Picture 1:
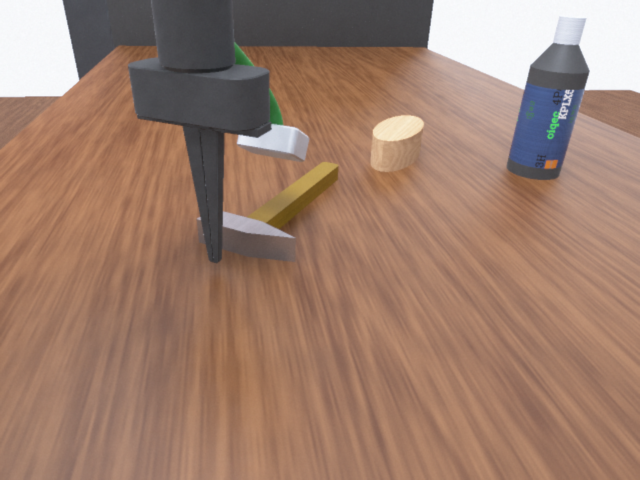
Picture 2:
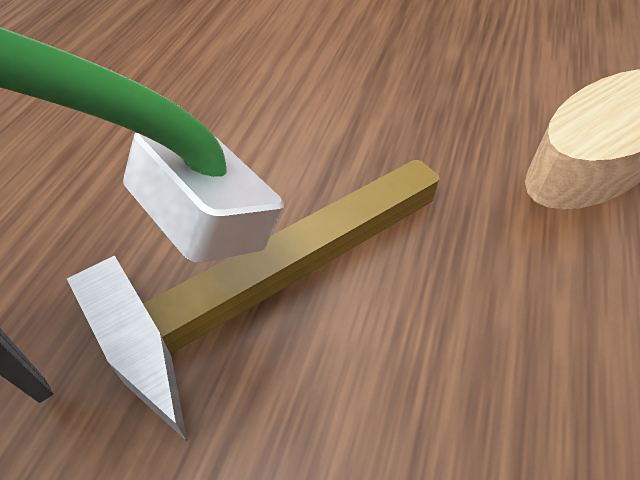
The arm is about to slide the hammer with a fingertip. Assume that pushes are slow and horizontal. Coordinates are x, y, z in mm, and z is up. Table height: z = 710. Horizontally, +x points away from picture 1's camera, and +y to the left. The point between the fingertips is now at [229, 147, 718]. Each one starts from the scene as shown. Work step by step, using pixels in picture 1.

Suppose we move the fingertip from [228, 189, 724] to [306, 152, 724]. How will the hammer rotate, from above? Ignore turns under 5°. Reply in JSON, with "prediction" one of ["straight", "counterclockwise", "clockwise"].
Center of mass: [247, 230]
Path: [162, 255] to [225, 213]
Looking along the push, its line passes 35 mm left of the center of mass.
Pushing on the left turns it clockwise.
Answer: {"prediction": "clockwise"}

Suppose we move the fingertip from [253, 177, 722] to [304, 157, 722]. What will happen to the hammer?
Center of mass: [247, 230]
Path: [185, 242] to [219, 215]
Looking along the push, its line passes 37 mm left of the center of mass.
Pushing on the left turns it clockwise.
Answer: It slides, and turns clockwise by about 35° (seen from above).

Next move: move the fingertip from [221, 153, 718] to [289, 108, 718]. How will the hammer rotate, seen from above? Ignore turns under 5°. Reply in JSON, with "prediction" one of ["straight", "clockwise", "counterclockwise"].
Center of mass: [247, 230]
Path: [205, 266] to [269, 228]
Looking along the push, its line passes 9 mm right of the center of mass.
Pushing on the right turns it counterclockwise.
Answer: {"prediction": "counterclockwise"}
